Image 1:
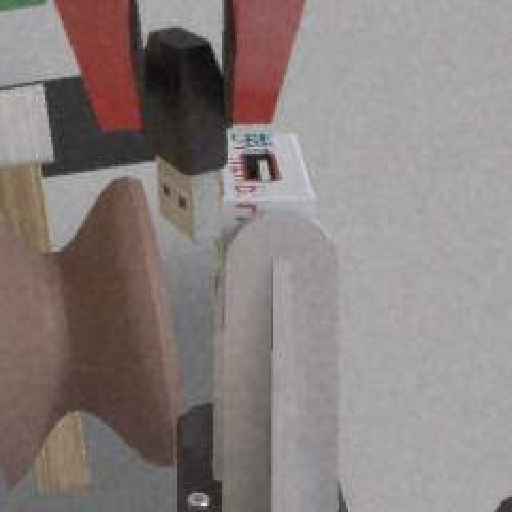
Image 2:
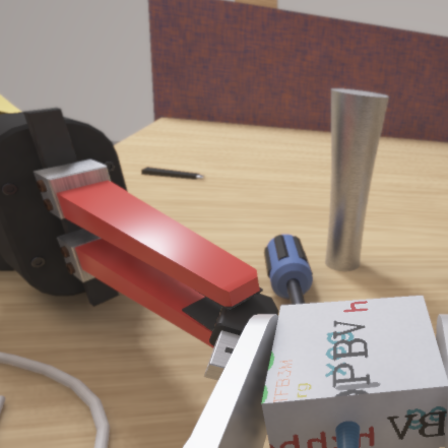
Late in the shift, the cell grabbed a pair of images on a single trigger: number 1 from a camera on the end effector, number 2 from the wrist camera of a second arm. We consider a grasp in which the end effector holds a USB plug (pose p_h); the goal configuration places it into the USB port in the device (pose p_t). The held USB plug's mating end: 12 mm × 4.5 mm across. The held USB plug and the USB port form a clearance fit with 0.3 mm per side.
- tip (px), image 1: (188,225)
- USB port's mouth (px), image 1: (259,166)
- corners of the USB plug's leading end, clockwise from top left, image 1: (158,215), (183,208), (220,236), (194,244)
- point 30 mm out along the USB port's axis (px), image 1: (261,5)
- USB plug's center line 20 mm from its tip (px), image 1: (182,108)
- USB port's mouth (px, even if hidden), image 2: (345,328)
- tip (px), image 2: (231,377)
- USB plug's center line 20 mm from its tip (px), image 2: (246,323)
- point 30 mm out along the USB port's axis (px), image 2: (344,258)
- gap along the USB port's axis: 1 mm
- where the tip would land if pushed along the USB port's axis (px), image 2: (230,381)
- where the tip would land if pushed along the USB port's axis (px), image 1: (188,232)
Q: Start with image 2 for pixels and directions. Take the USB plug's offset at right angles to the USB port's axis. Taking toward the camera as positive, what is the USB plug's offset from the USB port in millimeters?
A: -19 mm
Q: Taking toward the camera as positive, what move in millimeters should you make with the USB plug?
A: 19 mm
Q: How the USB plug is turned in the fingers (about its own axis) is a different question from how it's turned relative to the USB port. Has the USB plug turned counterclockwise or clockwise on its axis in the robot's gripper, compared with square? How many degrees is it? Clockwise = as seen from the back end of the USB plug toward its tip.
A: counterclockwise, 28 degrees
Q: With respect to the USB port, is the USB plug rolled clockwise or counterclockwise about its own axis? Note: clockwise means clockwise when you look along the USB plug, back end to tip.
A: counterclockwise
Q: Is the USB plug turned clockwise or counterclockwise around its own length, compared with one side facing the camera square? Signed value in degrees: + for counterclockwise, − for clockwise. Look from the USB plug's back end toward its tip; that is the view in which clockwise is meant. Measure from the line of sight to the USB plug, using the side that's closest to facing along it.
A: 8
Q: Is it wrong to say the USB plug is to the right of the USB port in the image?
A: Yes
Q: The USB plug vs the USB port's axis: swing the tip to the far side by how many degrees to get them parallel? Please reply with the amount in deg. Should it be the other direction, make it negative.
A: 2
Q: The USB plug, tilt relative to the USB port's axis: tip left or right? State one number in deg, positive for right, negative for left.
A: 1
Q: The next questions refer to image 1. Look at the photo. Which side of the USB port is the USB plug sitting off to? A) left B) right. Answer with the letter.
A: A
